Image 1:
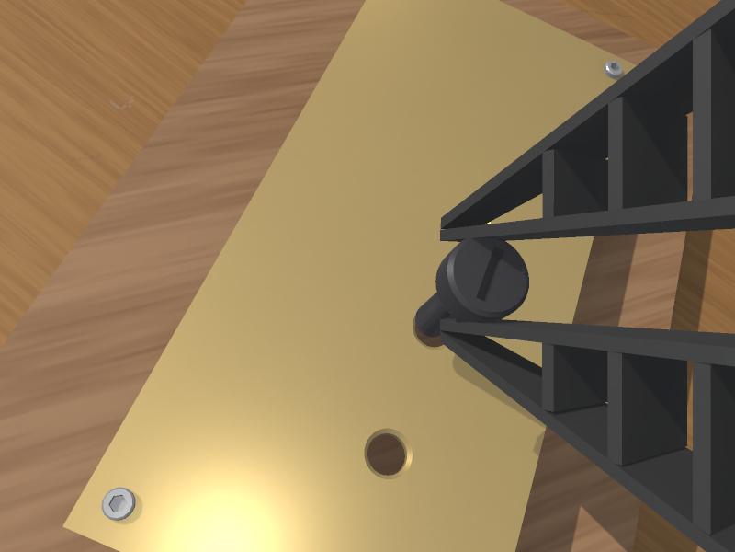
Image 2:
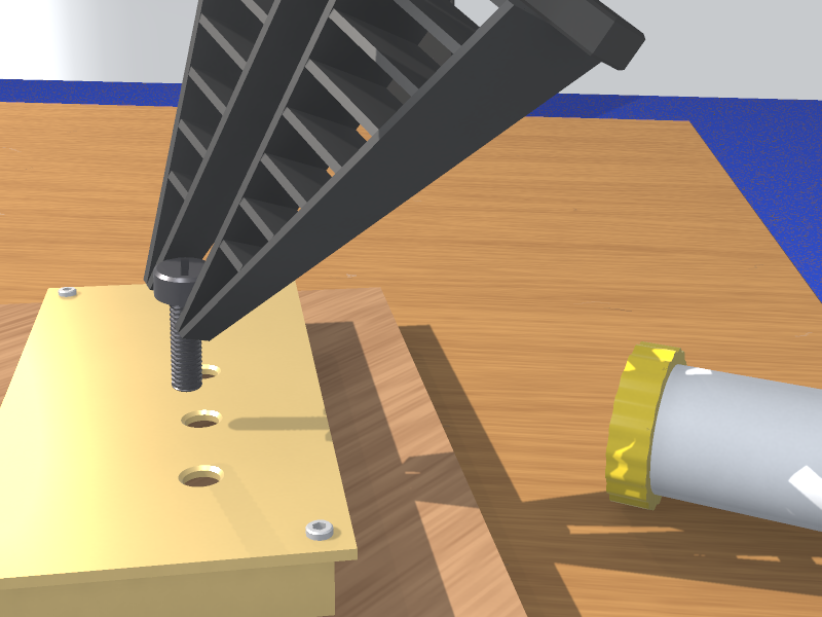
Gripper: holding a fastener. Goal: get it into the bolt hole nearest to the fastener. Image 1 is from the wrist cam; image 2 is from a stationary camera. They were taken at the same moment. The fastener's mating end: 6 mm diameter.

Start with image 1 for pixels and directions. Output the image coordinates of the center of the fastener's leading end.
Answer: [431, 320]

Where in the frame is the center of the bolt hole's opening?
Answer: [433, 328]

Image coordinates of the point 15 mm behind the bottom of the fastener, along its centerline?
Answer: [464, 294]

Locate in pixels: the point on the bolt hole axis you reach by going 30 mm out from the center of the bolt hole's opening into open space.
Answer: [500, 258]

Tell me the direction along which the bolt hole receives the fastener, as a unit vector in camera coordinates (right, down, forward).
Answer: [-0.21, 0.39, 0.90]

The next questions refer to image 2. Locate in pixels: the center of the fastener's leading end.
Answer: [187, 385]

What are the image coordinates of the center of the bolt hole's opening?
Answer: [201, 418]

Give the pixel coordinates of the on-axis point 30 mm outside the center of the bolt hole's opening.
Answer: [193, 275]

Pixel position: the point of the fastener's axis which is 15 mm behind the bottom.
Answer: [185, 314]

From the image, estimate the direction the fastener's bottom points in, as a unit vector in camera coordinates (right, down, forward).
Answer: [-0.06, 0.91, 0.41]

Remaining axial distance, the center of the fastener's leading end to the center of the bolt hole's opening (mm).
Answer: 8.6 mm

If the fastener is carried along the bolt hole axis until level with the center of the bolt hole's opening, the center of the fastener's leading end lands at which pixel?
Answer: [189, 425]

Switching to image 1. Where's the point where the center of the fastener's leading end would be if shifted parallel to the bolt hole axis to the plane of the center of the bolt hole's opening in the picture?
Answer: [417, 336]

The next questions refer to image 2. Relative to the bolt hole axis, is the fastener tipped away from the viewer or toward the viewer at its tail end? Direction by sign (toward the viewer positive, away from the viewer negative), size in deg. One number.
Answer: +5

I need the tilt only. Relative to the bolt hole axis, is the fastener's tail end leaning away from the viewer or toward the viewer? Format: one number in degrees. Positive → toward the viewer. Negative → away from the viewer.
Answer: +5

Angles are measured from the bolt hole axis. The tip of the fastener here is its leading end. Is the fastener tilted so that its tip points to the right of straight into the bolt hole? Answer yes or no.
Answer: no

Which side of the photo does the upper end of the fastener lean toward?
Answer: The right.

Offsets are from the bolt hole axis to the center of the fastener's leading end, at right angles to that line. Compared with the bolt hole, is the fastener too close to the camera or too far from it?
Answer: Too close

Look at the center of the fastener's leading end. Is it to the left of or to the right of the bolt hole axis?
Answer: Left

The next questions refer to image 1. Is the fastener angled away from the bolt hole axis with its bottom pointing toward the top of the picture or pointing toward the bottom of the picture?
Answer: Up
